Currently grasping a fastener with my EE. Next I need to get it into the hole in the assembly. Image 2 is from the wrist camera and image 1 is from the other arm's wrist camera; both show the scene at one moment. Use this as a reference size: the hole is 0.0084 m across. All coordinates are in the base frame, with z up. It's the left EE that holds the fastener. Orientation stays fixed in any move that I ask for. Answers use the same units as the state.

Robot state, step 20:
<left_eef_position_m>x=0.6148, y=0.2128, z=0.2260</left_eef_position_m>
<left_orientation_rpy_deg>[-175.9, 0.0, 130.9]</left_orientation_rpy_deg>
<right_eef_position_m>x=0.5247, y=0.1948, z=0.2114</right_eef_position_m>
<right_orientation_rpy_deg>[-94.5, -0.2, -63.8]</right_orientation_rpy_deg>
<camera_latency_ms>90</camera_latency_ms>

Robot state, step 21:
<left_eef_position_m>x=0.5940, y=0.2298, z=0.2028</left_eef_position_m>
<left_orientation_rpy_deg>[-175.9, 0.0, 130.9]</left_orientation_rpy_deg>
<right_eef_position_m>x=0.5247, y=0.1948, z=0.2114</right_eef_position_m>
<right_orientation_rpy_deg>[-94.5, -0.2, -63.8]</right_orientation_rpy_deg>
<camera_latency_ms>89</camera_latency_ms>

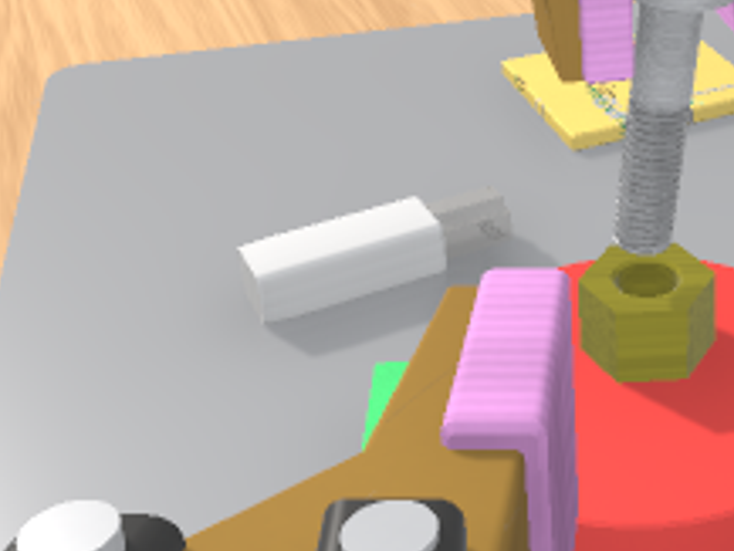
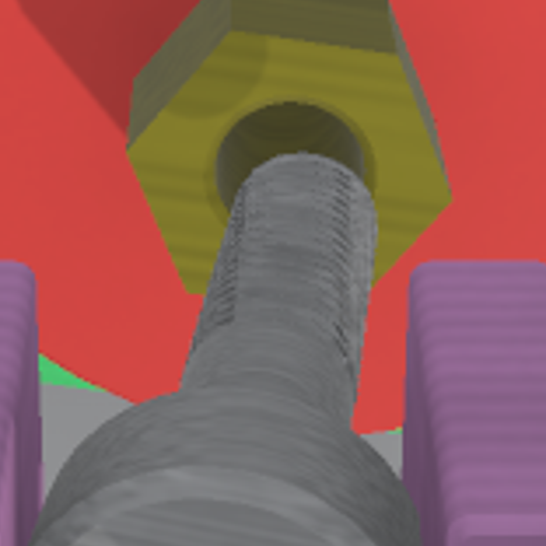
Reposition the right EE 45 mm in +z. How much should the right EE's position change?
x=0.0000, y=0.0000, z=0.0450
